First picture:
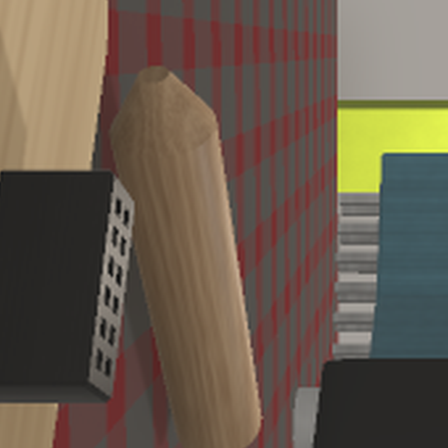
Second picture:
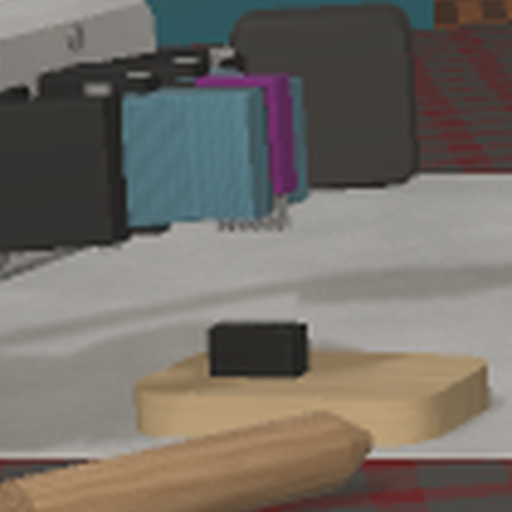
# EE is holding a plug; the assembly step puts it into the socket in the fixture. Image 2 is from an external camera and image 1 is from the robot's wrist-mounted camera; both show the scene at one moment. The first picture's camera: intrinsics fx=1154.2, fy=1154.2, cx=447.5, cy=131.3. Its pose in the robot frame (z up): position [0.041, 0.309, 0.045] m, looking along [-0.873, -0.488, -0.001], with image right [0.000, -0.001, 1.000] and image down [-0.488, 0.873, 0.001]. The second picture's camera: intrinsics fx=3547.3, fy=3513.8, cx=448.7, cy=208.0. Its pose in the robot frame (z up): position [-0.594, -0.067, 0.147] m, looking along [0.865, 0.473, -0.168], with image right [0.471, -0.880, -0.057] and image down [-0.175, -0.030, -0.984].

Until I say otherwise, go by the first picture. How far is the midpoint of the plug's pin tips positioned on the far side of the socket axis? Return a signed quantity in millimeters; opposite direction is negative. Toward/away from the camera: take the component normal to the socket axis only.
1.1
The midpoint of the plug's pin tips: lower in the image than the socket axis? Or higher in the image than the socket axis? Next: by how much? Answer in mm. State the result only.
0.7 mm higher
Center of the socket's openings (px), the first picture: (113, 286)
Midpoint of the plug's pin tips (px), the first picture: (337, 277)
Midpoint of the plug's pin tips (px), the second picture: (253, 230)
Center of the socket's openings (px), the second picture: (256, 325)
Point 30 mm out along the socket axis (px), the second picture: (246, 166)
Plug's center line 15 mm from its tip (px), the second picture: (247, 150)
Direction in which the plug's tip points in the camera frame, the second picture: [0.06, 0.98, 0.17]
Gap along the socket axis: 18.2 mm
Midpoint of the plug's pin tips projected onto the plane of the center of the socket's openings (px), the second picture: (259, 326)
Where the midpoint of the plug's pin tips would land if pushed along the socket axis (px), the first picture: (117, 277)
